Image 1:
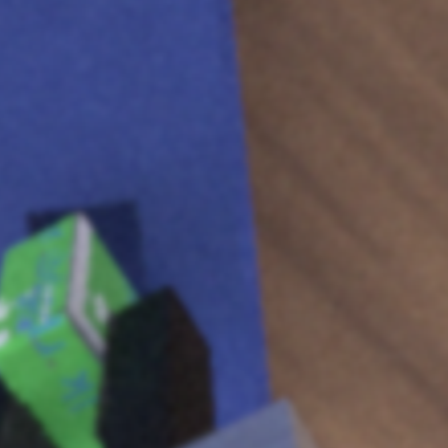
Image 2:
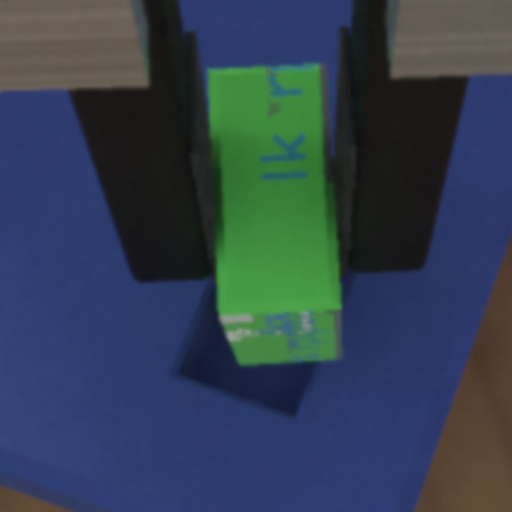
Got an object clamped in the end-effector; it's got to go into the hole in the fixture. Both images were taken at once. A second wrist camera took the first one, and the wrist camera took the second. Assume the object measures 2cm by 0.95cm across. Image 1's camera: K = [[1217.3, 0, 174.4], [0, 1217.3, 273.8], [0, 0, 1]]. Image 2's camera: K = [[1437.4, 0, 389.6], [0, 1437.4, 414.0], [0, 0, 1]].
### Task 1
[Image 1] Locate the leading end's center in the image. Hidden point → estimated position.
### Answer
(91, 297)
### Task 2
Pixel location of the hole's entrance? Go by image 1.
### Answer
(94, 301)
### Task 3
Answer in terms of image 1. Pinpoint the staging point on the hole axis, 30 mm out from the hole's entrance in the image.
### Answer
(73, 417)
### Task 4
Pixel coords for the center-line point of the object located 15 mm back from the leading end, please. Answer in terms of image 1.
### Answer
(85, 368)
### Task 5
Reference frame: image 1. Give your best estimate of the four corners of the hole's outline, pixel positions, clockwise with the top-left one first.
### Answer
(29, 215), (132, 204), (156, 383), (58, 393)
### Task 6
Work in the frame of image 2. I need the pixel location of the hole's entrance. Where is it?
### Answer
(278, 288)
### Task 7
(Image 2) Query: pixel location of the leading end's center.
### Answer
(285, 258)
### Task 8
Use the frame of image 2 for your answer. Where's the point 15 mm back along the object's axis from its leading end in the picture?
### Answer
(278, 213)
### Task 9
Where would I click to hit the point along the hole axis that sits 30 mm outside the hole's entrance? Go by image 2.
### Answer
(275, 146)
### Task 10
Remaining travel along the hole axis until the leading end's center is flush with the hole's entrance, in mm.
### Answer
3.5 mm
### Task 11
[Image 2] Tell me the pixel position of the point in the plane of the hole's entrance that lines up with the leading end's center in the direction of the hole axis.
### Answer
(285, 272)
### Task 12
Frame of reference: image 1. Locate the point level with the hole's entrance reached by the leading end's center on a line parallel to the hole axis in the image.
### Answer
(93, 286)
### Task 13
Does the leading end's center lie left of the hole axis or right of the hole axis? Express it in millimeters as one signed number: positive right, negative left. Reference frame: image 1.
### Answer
-0.4
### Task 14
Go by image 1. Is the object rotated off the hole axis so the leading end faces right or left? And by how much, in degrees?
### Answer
3° left
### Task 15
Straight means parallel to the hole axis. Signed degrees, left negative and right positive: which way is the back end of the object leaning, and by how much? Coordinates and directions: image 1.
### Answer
+3°
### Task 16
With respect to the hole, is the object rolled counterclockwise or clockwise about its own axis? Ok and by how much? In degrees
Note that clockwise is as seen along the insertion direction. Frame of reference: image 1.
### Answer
23° counterclockwise
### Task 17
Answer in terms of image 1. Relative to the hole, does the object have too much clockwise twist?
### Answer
No.
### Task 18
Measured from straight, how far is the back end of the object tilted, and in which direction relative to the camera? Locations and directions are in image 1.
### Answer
8°, away from the camera
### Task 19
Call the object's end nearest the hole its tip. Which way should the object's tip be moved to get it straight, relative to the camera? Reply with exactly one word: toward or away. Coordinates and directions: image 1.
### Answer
away
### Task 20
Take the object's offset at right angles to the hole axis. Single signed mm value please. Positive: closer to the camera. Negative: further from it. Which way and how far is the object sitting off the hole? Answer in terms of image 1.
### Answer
1.8
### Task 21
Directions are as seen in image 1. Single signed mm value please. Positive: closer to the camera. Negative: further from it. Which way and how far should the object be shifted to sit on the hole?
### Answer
-1.8
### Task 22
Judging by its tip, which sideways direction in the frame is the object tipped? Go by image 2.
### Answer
Right
